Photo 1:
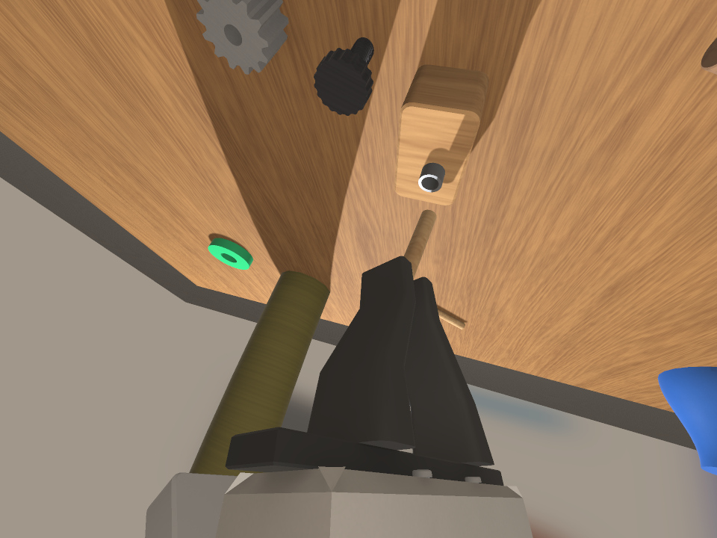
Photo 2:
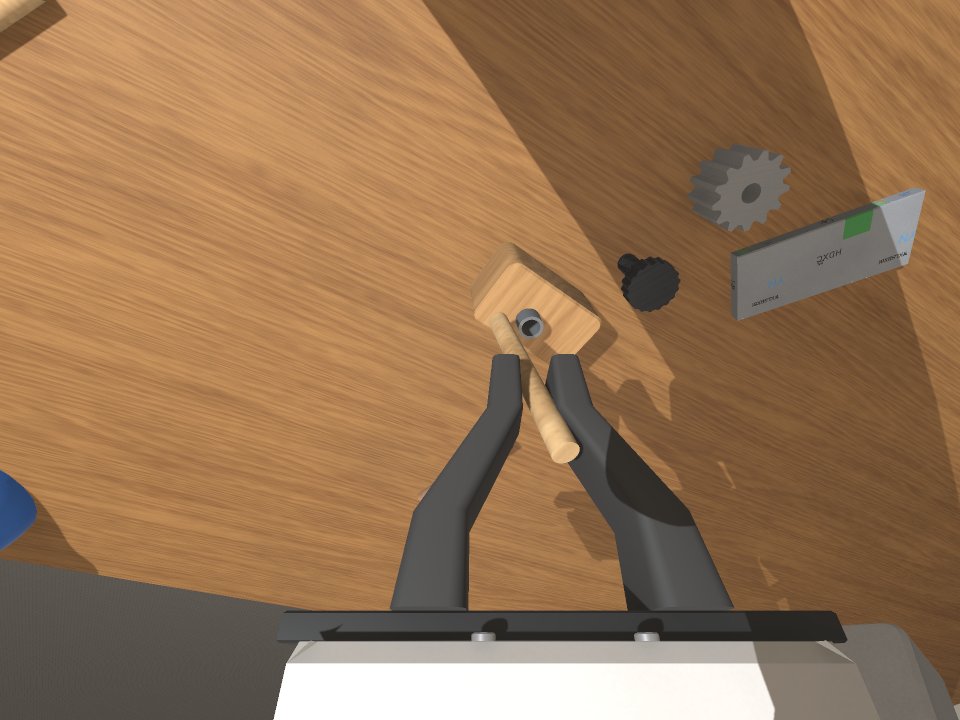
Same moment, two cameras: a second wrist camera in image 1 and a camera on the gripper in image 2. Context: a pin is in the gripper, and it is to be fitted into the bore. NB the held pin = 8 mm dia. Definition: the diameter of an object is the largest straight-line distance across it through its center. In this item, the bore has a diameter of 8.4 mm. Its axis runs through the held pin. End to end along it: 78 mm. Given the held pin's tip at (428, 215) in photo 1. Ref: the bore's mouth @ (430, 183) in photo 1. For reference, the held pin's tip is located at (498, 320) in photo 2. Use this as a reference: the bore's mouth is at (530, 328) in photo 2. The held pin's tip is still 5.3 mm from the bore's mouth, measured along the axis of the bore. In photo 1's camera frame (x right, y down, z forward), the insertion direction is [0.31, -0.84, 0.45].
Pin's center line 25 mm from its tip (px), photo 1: (415, 250)
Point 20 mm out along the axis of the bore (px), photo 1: (420, 215)
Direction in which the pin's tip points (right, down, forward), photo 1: [0.38, -0.77, 0.52]
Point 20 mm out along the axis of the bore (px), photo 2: (539, 351)
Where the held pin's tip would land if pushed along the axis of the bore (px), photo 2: (496, 314)
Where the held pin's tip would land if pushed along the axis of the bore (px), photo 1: (431, 208)
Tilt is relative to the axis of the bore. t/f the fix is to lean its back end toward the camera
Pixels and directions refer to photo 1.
false
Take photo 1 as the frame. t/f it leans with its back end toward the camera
true
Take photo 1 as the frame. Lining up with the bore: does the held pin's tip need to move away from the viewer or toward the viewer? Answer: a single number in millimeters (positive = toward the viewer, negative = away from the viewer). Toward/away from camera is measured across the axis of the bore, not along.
+16.7
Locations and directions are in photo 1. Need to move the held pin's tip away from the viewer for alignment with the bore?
No
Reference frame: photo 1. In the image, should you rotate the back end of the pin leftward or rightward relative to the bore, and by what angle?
Rightward, 4°
